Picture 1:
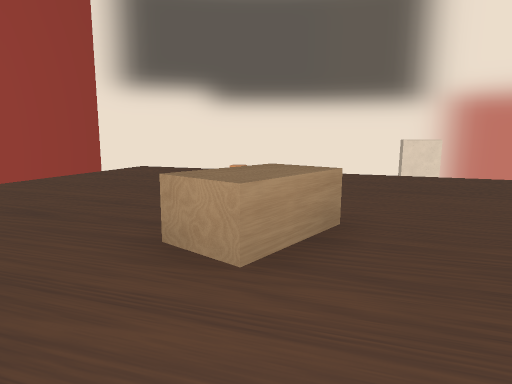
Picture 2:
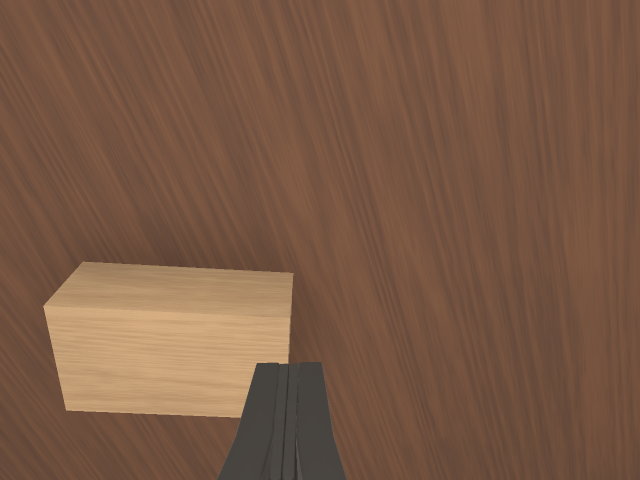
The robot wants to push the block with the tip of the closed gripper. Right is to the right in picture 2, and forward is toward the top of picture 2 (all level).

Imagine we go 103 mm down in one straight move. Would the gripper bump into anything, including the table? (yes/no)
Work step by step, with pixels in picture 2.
Path of the gripper's tip: (290, 389) to (300, 222)
Height above the table: 133 mm to 31 mm
Nothing is in the way.
Answer: no
